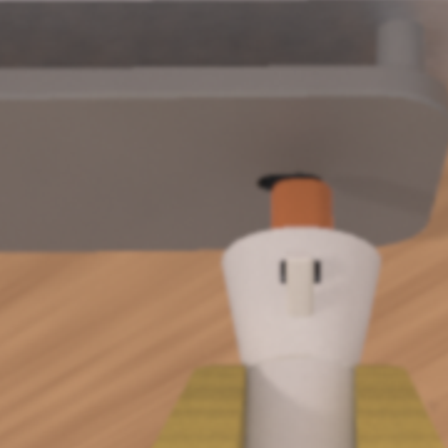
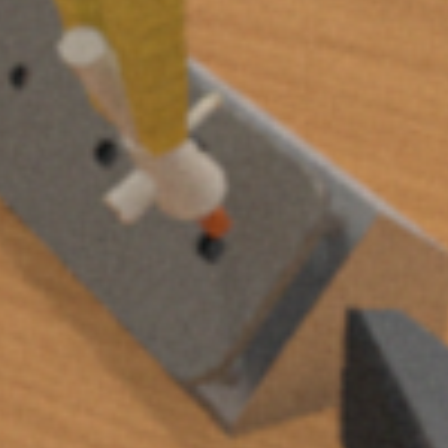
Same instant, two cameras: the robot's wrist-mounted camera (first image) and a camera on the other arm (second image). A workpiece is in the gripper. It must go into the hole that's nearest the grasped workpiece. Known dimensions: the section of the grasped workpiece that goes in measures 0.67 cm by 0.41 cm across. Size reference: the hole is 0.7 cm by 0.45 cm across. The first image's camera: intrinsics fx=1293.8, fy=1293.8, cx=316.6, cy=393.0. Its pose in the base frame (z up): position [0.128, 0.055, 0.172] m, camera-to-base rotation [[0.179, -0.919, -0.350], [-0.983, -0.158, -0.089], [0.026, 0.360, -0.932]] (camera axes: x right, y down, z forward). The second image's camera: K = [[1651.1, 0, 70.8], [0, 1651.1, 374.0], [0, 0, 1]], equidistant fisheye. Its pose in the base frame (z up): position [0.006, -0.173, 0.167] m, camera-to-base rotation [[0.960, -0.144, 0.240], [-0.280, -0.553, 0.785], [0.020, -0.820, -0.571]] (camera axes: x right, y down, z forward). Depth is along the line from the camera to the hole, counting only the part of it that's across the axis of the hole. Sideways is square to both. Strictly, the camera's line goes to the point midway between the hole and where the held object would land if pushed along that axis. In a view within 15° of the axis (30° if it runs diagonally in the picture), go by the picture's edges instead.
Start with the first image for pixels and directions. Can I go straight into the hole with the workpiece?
Not yet. Swing the workpiece's tail end 19 degrees away from the camera, pivoting on its leading end. Shift the workpiece 1 mm left and 4 mm away from the camera. Then slide it straight in.
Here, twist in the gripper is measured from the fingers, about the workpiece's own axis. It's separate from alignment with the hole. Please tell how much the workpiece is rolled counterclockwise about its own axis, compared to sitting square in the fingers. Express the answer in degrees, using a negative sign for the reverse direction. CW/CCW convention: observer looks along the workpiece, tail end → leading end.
0
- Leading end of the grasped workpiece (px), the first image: [302, 192]
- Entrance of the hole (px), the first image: [289, 182]
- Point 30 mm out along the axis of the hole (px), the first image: [293, 441]
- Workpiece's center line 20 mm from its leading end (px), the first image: [300, 340]
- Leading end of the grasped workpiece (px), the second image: [216, 224]
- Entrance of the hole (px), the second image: [210, 246]
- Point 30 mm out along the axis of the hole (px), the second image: [84, 181]
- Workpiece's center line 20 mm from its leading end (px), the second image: [159, 148]
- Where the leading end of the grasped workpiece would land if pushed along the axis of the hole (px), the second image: [227, 230]
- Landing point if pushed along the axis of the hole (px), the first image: [301, 167]
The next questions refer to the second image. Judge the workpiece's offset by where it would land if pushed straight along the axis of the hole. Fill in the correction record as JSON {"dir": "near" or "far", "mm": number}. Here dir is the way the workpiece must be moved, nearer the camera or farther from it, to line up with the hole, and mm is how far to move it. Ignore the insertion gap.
{"dir": "far", "mm": 2}
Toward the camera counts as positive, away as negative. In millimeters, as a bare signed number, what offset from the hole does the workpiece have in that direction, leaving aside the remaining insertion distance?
2
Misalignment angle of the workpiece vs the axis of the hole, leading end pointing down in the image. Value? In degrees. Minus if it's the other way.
+18
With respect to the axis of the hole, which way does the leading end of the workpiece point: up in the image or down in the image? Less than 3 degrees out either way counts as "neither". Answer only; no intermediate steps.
Down
